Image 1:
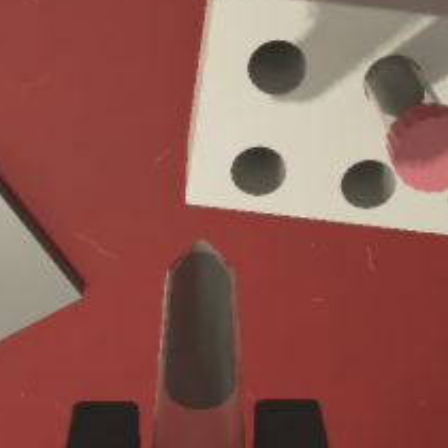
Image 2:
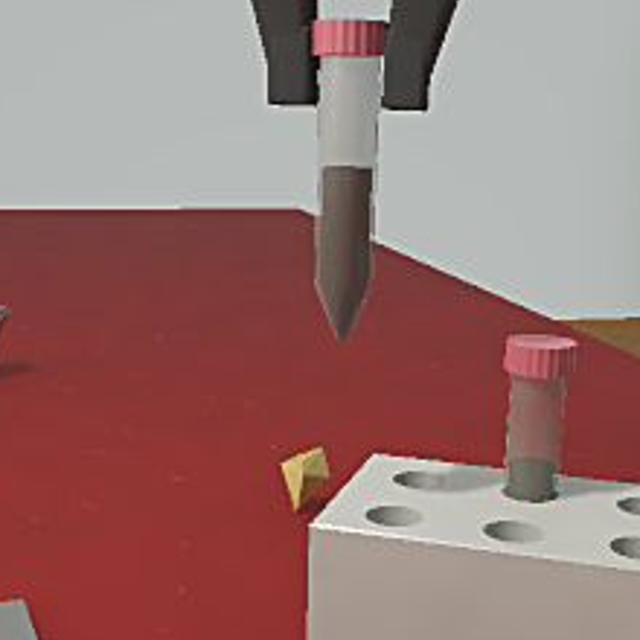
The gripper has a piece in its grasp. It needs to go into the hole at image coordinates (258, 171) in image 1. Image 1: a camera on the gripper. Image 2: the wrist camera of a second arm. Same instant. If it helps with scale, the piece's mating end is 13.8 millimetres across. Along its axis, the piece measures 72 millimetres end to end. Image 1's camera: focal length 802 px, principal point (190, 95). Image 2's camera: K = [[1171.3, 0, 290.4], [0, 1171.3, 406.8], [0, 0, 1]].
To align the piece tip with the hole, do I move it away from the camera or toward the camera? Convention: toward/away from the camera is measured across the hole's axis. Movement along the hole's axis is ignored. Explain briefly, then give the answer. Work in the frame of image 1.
Image 1: tip at (200, 246), hole at (258, 171)
Image 2: tip at (342, 337), hole at (394, 516)
Let g be the gap along the axis, d the offset away from image 1's camera, and s the offset to the right in image 1
s ≈ -14.4 mm
In image 1 it looks 14.0 mm out along the axis: 0.47 g + 0.88 d + 0.06 s = 14.0
In image 2 it looks 42.1 mm out along the axis: 0.94 g - 0.35 d - 0.01 s = 42.1
Solving: g = 42.5 mm, d = -5.8 mm
Answer: Away
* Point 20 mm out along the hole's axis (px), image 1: (263, 211)
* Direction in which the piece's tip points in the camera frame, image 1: [0.02, -0.38, 0.93]
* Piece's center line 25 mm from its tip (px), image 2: (345, 232)
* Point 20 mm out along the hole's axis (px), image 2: (397, 437)
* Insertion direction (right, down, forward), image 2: [-0.02, 0.96, 0.26]
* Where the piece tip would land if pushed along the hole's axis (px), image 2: (337, 504)
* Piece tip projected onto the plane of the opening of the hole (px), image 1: (201, 154)
